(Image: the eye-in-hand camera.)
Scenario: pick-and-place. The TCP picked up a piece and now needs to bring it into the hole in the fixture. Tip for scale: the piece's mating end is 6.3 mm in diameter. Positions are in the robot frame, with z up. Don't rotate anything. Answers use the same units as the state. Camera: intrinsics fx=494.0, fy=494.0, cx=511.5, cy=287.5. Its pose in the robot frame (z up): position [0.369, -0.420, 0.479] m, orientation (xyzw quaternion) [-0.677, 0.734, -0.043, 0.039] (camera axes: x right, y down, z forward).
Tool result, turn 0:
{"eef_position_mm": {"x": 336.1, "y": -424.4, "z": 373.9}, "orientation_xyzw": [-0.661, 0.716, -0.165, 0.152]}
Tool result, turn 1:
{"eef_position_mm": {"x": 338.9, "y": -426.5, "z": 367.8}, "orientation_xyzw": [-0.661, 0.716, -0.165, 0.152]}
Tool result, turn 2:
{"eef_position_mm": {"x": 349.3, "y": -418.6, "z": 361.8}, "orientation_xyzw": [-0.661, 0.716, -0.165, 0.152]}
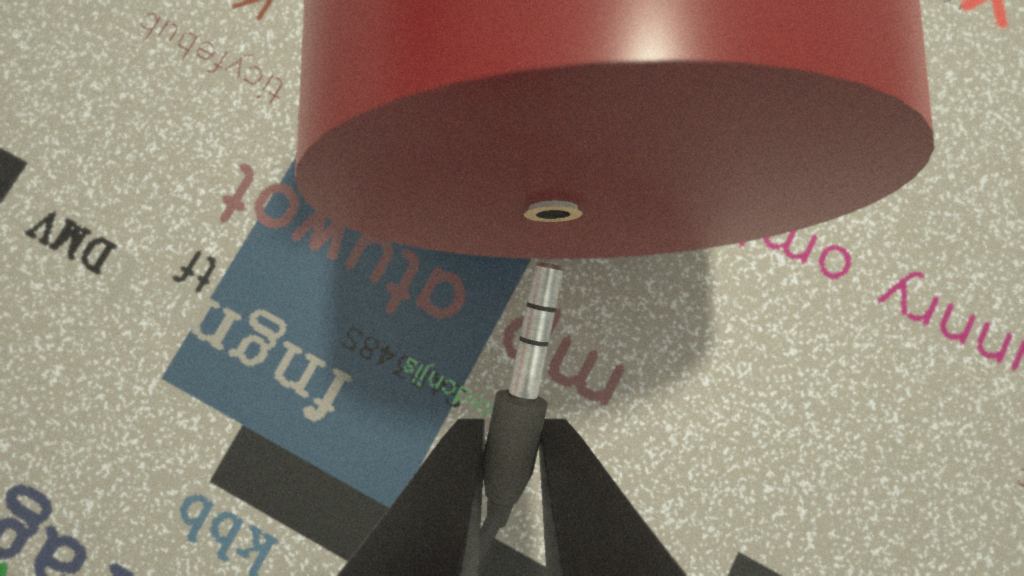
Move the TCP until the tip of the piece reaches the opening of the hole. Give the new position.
{"x": 357.5, "y": -419.2, "z": 371.4}
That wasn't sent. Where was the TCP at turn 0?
{"x": 336.1, "y": -424.4, "z": 373.9}
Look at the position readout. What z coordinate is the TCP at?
361.8 mm
